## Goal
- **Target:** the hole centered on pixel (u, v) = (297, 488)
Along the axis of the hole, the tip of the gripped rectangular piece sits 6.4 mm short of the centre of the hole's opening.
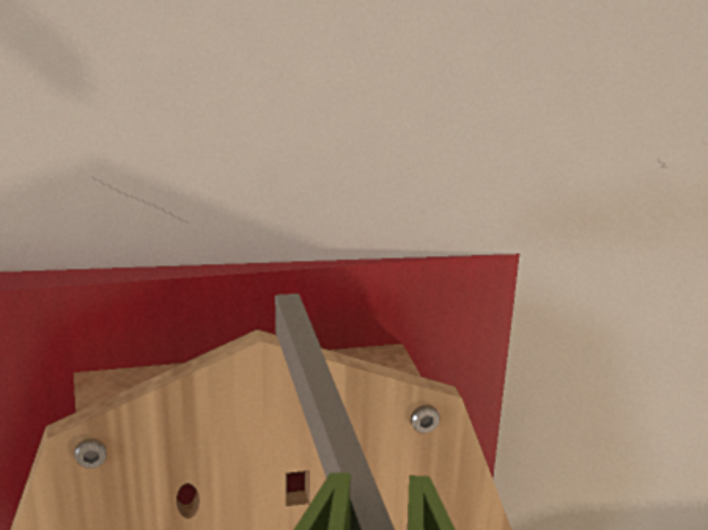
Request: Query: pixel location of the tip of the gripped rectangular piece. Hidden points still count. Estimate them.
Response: (286, 312)
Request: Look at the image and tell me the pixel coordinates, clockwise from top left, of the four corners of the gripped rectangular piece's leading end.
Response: (277, 296), (295, 295), (295, 328), (278, 329)
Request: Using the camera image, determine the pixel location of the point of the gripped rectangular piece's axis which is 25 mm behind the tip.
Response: (312, 381)
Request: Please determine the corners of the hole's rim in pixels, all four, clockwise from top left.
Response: (285, 472), (310, 470), (309, 503), (285, 506)
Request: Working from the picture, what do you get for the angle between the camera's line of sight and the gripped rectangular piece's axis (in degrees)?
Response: 27
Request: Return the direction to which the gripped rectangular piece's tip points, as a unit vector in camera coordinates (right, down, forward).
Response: [-0.21, -0.52, 0.82]
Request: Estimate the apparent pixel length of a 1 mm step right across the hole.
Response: 5.0
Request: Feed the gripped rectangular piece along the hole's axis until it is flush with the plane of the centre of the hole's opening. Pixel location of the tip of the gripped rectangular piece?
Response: (280, 296)
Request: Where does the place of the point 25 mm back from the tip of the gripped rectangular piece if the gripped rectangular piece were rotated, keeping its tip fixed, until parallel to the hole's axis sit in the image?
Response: (316, 383)
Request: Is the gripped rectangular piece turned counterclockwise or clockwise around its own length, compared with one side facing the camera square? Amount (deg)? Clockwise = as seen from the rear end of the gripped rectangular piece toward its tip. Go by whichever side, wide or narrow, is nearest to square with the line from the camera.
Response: 18° clockwise
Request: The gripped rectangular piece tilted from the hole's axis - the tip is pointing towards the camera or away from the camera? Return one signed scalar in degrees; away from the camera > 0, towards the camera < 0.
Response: 1
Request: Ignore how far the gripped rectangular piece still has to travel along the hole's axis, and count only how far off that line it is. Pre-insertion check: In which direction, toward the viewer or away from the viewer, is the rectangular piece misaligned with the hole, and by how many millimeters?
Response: Toward the viewer, 42 mm
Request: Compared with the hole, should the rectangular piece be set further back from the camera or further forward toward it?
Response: Further back
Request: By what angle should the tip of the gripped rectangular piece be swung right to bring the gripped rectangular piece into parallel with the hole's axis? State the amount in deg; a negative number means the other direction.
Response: -1
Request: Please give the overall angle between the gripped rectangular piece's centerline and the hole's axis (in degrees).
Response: 2
